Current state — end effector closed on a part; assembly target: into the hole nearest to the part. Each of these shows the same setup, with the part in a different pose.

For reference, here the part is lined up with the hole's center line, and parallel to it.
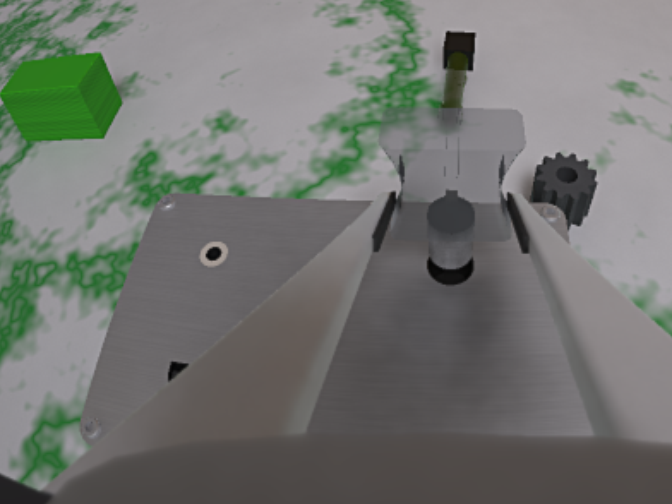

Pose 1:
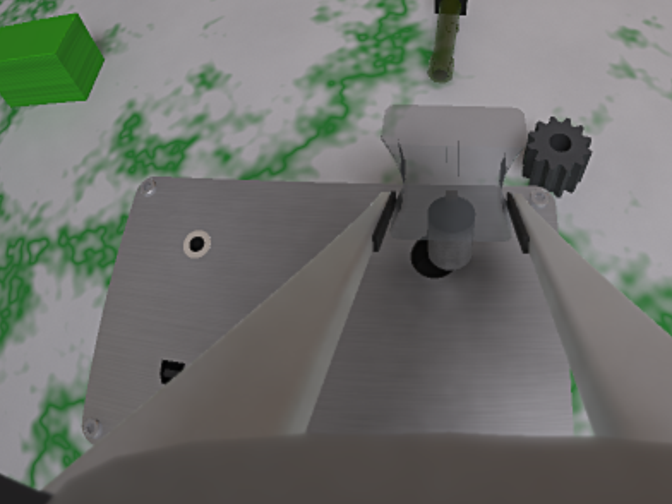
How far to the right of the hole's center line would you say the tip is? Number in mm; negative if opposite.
+4.7

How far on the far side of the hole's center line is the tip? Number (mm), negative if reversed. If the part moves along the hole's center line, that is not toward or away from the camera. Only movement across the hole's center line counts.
-0.4
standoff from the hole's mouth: 3.0 mm

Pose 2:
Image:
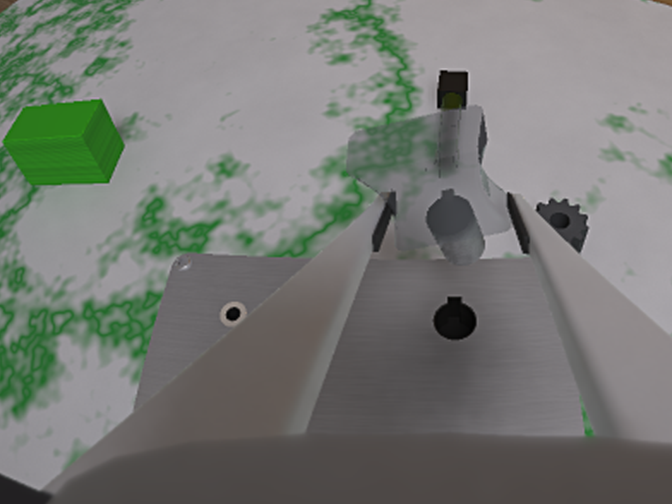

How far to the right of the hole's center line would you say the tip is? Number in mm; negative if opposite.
+2.1

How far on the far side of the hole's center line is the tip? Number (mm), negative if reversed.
+9.5
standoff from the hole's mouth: 31.5 mm

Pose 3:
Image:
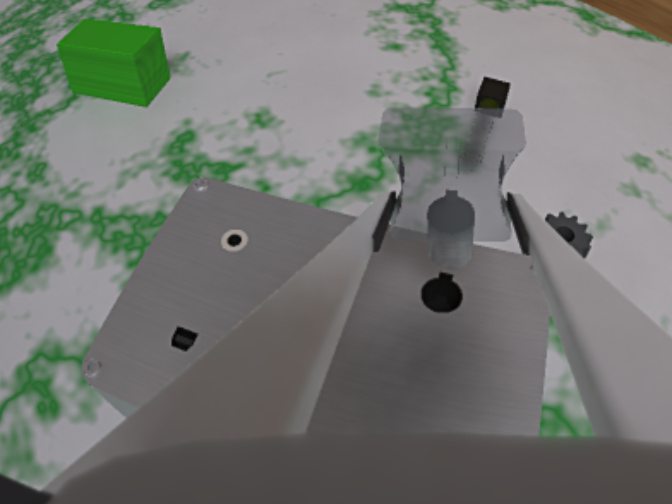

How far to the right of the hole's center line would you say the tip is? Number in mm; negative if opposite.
0.0

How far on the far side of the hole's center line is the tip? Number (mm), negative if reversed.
-3.1
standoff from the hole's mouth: 30.6 mm

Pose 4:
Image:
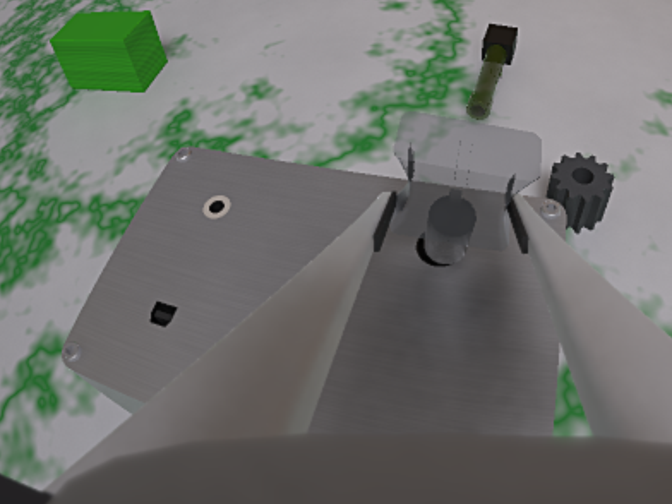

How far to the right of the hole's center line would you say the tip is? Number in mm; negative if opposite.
+1.7

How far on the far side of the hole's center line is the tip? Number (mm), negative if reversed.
-1.4
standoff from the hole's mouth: 2.6 mm
